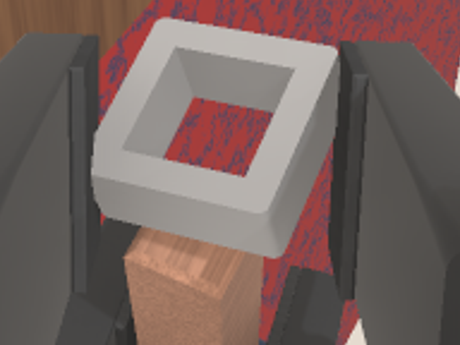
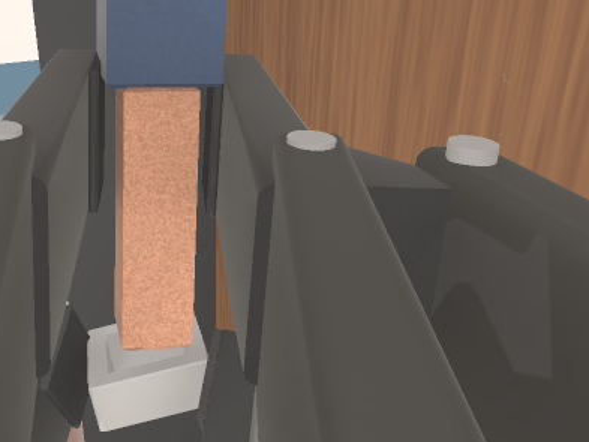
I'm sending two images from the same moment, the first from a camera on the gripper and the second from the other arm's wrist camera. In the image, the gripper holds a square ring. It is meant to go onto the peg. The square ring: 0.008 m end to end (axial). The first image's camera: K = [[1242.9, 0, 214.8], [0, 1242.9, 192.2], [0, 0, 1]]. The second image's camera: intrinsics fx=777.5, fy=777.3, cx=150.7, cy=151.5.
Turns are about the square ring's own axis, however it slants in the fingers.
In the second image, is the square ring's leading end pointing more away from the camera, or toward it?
toward
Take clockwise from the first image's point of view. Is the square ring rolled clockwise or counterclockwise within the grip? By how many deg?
clockwise, 22°
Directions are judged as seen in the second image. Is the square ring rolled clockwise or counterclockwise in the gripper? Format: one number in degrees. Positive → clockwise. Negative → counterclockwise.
-22
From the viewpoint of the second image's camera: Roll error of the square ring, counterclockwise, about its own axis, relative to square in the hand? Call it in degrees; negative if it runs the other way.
+22
